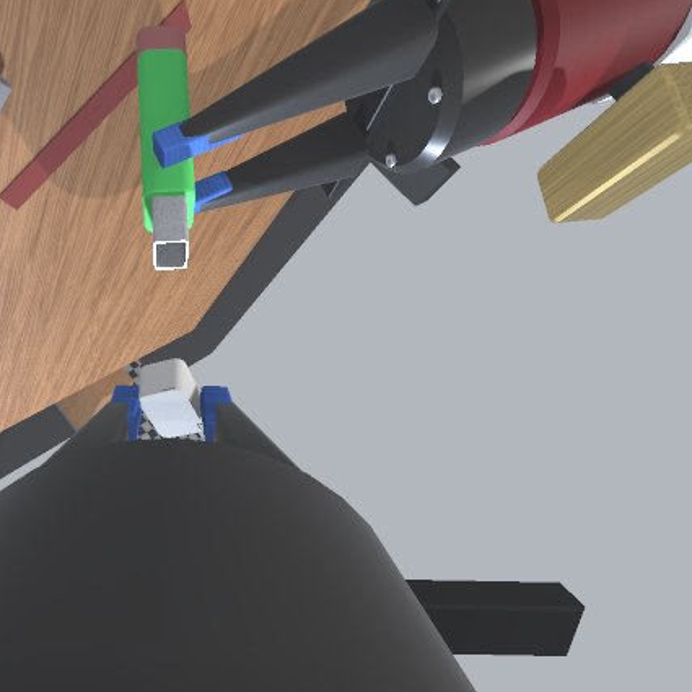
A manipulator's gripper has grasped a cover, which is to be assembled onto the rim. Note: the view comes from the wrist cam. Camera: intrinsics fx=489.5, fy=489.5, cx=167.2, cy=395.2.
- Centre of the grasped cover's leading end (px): x=172, y=384
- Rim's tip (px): x=170, y=255
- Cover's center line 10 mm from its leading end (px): x=171, y=407
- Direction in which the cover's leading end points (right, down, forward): [0.02, -0.79, 0.62]
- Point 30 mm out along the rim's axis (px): x=174, y=334
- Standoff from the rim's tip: 47.9 mm
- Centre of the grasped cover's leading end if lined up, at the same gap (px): x=177, y=384
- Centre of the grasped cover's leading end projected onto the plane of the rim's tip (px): x=165, y=254

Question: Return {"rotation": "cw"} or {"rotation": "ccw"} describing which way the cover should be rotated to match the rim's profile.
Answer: {"rotation": "cw"}

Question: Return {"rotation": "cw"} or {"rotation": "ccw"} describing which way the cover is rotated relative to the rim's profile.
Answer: {"rotation": "ccw"}

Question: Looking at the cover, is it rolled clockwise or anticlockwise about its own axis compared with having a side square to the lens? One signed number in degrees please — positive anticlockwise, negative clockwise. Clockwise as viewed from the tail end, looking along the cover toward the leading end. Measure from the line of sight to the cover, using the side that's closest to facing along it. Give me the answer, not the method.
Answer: 21

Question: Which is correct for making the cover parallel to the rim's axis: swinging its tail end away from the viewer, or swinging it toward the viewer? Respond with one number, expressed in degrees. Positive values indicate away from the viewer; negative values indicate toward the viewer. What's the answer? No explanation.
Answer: 27

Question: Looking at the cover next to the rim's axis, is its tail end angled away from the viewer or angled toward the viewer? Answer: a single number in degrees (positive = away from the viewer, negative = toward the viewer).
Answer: -27

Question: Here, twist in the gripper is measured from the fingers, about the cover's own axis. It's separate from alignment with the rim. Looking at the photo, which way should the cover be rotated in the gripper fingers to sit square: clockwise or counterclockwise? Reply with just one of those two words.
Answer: clockwise

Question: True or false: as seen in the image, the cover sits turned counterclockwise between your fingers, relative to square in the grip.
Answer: True

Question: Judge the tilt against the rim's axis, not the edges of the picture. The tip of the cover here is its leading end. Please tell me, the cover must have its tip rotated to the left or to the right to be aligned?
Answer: To the left.

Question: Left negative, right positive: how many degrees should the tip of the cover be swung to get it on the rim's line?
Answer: -3°
